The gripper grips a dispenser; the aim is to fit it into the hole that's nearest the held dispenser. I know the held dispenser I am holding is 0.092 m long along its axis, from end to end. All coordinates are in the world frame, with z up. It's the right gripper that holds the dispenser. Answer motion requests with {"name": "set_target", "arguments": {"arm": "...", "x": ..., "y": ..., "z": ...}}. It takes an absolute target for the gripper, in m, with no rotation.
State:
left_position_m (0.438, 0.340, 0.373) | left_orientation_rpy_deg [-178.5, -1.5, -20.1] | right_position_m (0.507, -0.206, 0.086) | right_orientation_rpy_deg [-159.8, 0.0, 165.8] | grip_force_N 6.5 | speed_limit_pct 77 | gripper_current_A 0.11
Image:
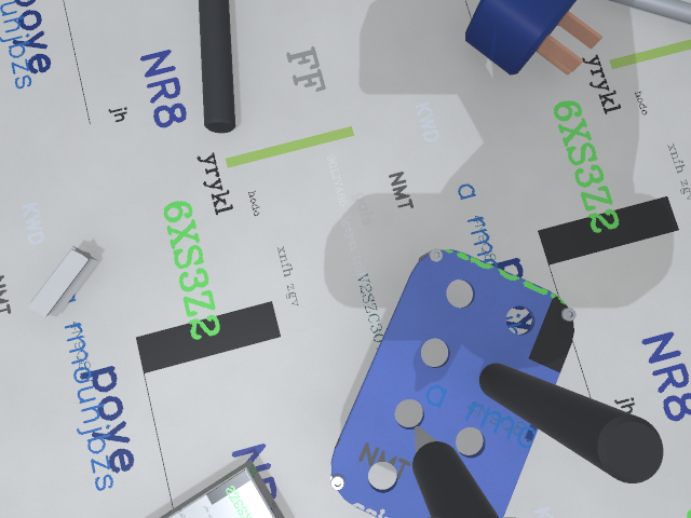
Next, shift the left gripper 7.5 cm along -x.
{"name": "set_target", "arguments": {"arm": "left", "x": 0.363, "y": 0.340, "z": 0.373}}
